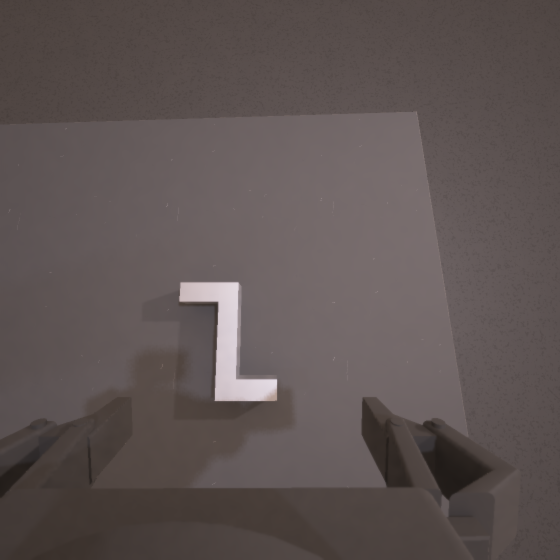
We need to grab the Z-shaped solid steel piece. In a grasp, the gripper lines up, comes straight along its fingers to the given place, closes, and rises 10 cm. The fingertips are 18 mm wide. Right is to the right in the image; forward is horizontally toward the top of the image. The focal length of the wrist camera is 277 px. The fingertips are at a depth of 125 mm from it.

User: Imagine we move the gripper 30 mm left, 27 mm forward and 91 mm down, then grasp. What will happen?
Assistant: The fingers miss it, and close on air.

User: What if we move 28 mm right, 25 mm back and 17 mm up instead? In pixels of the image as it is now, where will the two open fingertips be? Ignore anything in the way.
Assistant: (176, 501) and (451, 500)

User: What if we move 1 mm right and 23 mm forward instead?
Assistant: (139, 362) and (361, 362)

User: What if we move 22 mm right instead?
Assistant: (179, 415) and (408, 415)

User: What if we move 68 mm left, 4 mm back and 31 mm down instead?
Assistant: (37, 407) and (224, 407)

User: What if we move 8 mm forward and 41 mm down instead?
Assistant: (168, 381) and (340, 381)

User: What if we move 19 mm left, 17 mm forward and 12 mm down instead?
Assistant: (108, 373) and (315, 373)

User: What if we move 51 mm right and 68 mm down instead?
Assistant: (255, 386) and (404, 386)

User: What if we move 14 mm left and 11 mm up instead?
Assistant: (85, 423) and (336, 423)
